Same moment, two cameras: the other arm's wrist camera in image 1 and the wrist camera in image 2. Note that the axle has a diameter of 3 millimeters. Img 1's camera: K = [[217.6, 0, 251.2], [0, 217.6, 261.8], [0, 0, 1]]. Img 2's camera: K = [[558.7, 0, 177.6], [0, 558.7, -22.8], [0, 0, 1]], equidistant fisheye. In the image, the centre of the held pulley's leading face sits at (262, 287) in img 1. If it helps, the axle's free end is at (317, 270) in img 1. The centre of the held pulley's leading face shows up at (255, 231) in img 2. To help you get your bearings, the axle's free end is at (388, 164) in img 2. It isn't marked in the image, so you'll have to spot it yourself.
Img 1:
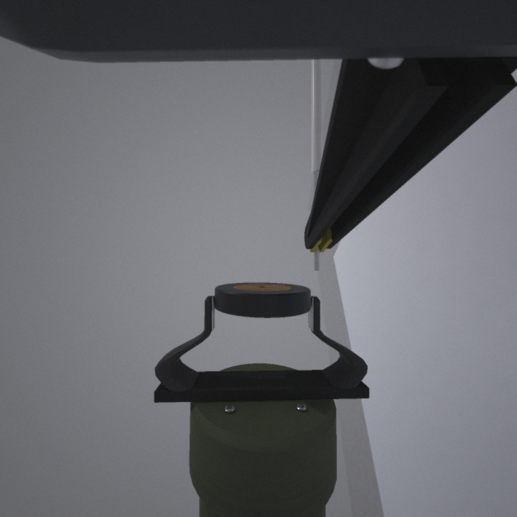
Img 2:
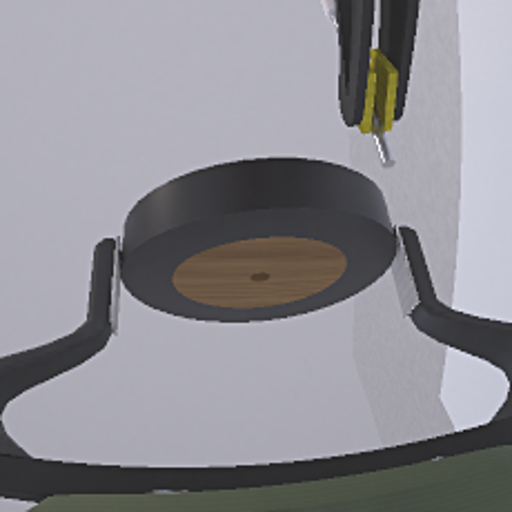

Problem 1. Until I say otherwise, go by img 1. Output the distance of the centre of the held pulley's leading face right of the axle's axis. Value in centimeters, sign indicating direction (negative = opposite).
-3.05
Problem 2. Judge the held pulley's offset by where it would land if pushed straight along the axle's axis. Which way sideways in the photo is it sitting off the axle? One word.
left
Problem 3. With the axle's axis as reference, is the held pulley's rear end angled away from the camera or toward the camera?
Away
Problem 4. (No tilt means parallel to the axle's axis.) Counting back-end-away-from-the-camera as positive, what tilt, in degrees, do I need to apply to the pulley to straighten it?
-2 degrees
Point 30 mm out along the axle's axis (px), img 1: (317, 325)
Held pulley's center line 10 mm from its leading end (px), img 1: (262, 304)
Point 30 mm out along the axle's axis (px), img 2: (425, 285)
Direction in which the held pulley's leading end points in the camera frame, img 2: [0.00, -0.57, 0.82]
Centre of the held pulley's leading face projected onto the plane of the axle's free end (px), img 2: (251, 193)
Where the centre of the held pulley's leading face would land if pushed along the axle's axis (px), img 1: (262, 270)
